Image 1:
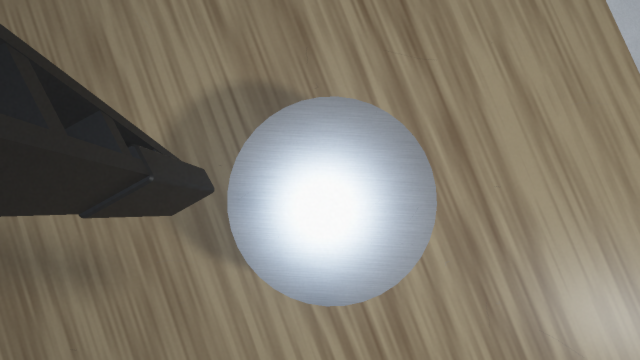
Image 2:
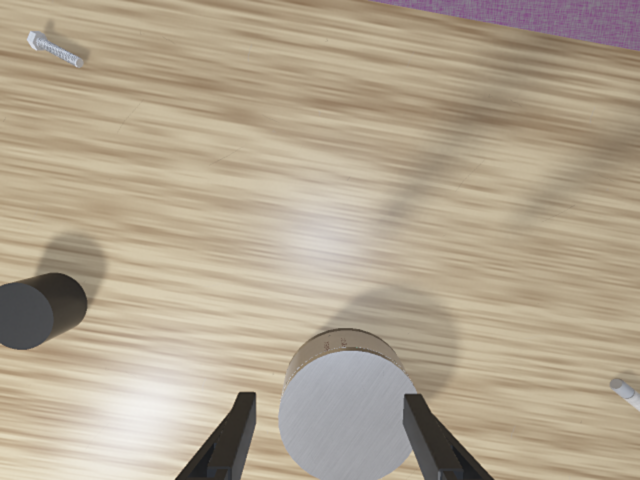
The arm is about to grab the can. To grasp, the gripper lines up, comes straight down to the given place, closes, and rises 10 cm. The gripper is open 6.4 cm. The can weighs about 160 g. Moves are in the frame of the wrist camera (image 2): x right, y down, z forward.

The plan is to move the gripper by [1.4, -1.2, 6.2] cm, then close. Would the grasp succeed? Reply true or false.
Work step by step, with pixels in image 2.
Open fingertips: [299, 337] and [400, 338]
Their height above the table: 1.7 cm
Way in: clear.
The fingers overlap it by 1.8 cm from their tips.
They meet a corner or a slope.
That's too steep for friction to hold.
Answer: false
